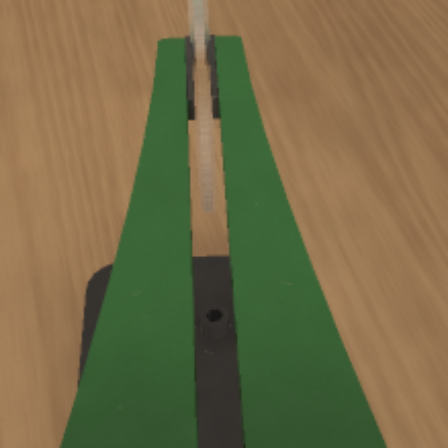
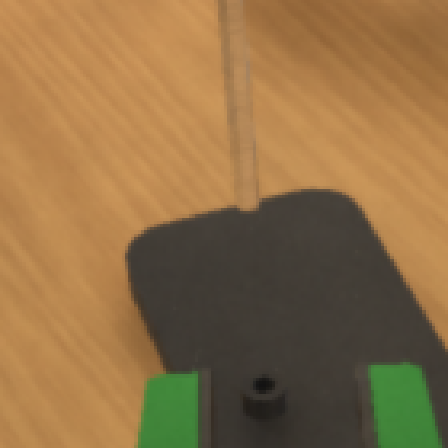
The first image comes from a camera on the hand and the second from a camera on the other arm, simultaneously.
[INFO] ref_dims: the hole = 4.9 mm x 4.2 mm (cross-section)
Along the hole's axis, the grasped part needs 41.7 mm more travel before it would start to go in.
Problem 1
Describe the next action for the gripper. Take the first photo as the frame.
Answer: It's lined up and straight, so slide it straight in.
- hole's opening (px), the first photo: x=214, y=315
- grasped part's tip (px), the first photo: x=208, y=208
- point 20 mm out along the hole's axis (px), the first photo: x=211, y=266
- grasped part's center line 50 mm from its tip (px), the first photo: x=200, y=46
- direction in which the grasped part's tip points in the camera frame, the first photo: [-0.01, 0.79, 0.62]
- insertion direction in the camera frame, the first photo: [-0.01, 0.79, 0.62]
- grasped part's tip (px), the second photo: x=248, y=205
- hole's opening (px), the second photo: x=263, y=384
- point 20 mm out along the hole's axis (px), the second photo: x=256, y=302
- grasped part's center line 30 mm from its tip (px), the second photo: x=234, y=50
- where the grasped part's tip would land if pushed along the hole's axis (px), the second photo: x=264, y=385
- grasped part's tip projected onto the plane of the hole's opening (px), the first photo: x=214, y=314
